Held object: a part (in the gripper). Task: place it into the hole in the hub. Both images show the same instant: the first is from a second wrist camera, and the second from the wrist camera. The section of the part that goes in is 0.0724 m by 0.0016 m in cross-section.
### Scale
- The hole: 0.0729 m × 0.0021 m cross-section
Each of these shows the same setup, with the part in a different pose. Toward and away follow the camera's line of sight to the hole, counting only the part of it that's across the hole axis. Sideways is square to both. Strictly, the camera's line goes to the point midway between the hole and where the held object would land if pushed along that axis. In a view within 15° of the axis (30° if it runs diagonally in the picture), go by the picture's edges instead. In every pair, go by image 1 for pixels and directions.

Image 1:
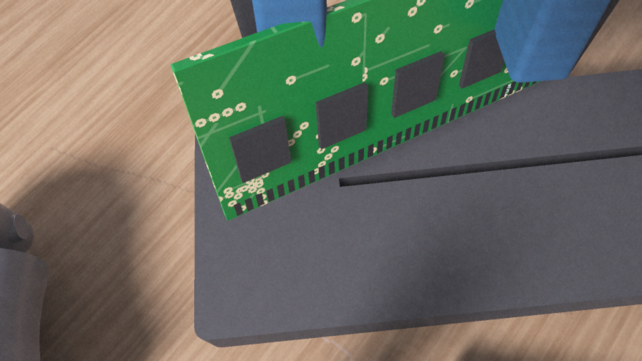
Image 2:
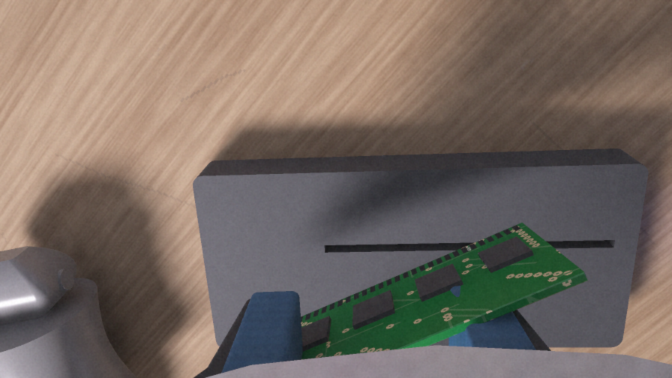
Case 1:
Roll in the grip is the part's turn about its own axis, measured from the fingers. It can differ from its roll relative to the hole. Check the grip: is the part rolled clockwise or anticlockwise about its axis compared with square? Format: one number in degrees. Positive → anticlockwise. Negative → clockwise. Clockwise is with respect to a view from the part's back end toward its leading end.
22

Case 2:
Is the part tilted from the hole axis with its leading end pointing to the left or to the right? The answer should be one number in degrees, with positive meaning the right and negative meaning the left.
4
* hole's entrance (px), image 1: (502, 165)

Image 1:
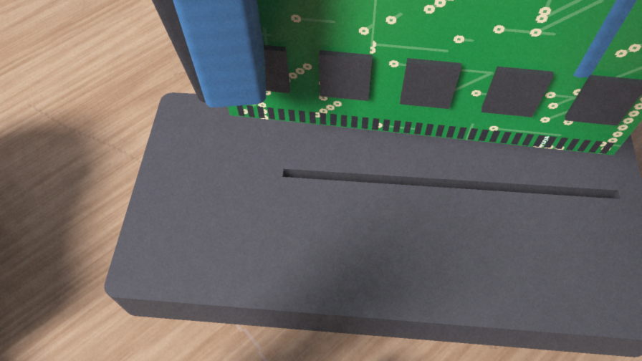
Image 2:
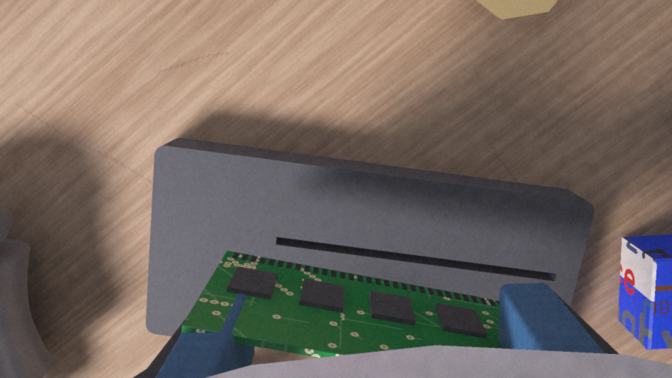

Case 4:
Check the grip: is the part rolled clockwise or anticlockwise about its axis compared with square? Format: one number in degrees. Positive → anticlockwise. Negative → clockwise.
-13

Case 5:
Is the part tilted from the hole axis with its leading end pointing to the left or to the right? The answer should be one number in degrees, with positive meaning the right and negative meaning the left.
0
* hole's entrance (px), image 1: (448, 183)

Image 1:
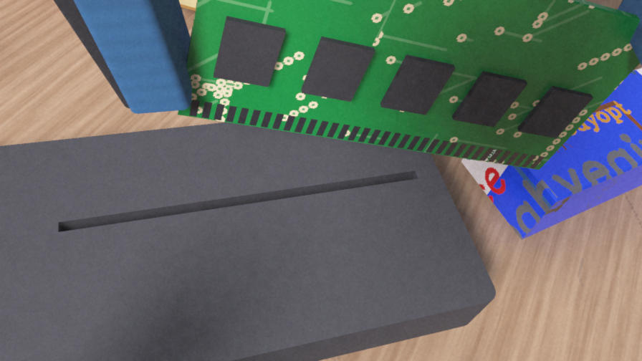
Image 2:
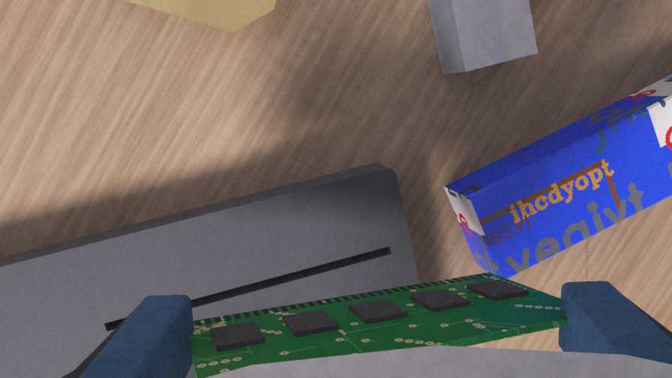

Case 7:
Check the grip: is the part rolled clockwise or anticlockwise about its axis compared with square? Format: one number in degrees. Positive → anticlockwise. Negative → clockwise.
2

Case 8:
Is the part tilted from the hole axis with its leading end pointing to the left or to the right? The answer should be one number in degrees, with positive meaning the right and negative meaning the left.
-9
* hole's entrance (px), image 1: (253, 198)

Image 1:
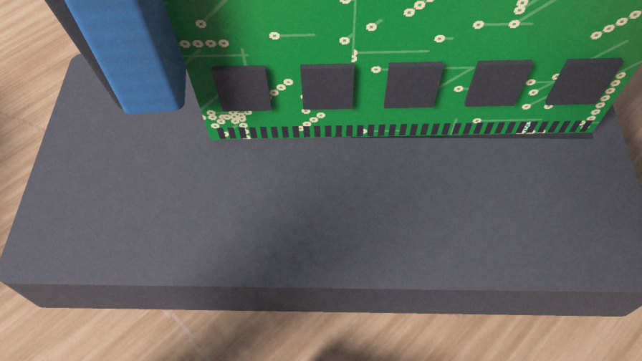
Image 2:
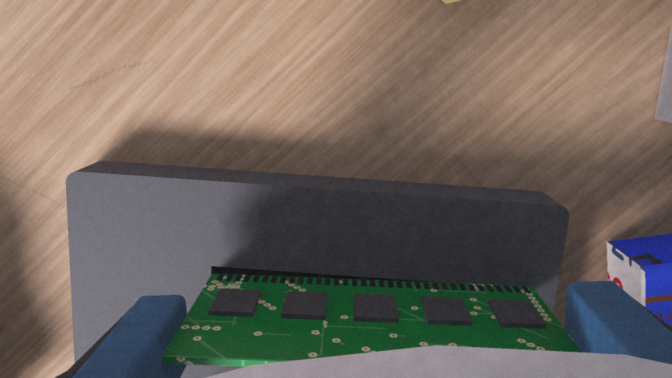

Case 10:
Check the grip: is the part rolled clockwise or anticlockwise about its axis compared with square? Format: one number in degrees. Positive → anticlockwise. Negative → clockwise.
-4

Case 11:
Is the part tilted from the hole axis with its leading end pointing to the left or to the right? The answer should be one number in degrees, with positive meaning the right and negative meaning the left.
0
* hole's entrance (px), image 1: (399, 133)

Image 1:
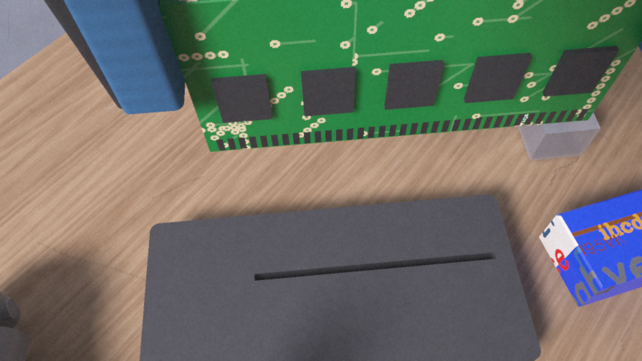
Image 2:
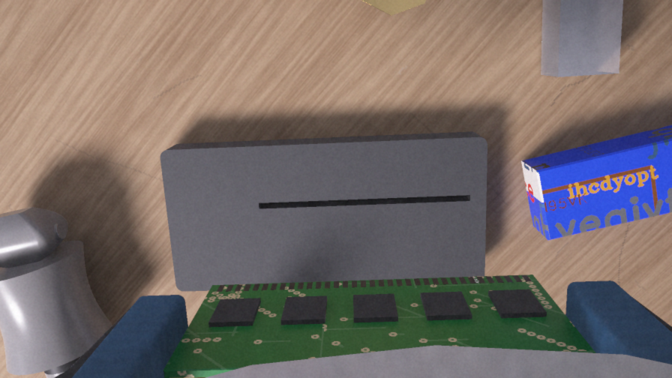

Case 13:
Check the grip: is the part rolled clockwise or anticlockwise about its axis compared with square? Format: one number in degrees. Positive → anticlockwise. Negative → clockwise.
0

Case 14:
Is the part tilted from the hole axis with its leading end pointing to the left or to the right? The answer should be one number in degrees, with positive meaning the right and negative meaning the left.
0
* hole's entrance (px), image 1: (375, 266)

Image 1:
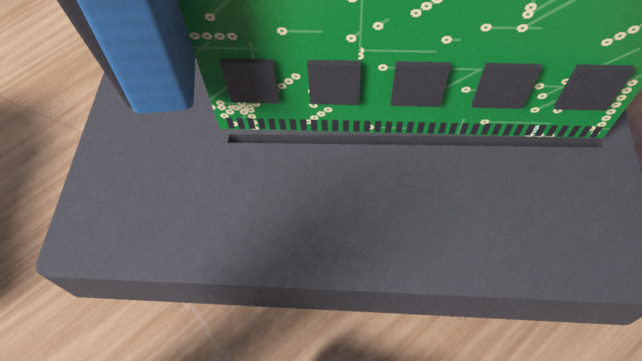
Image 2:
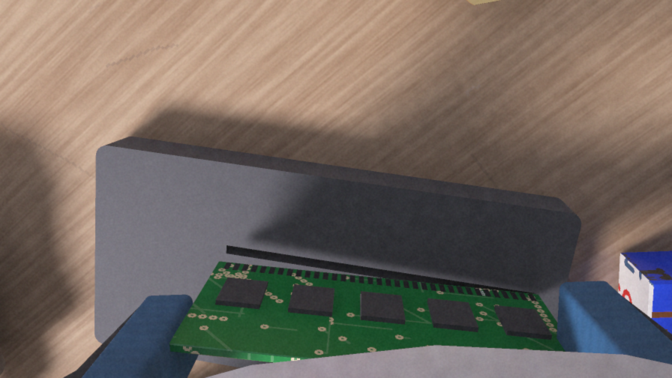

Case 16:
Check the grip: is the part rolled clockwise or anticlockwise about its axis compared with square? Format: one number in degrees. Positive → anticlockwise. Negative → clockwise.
-8

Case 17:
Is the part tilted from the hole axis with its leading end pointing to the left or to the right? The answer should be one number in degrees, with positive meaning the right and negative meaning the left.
-4
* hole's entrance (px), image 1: (407, 140)
